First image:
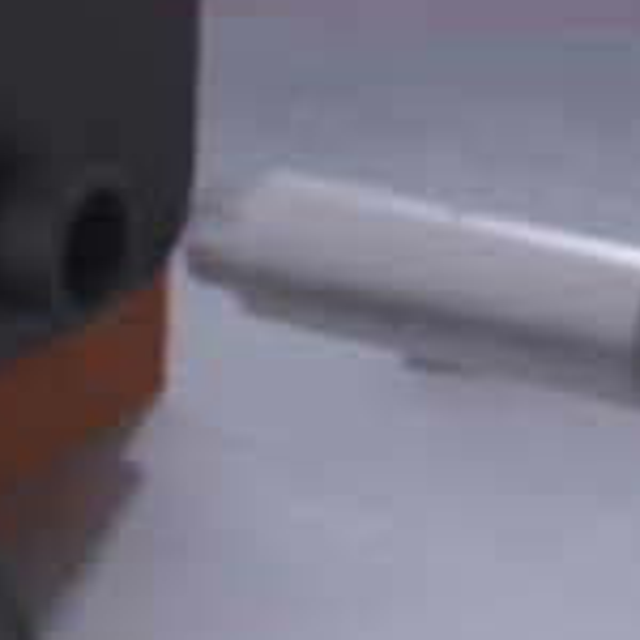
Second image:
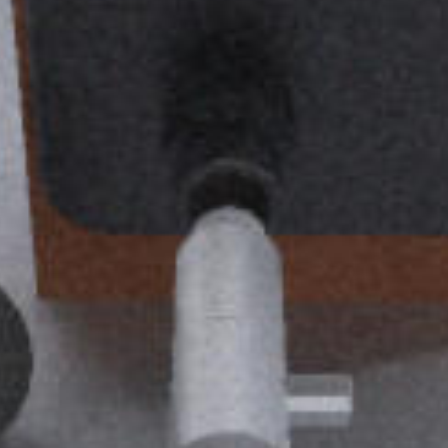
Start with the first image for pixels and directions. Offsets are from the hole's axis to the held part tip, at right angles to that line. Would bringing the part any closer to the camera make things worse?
Yes
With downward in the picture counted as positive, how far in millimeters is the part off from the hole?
-3.4 mm
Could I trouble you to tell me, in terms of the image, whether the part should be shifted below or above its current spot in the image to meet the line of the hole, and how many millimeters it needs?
Below, 3.4 mm
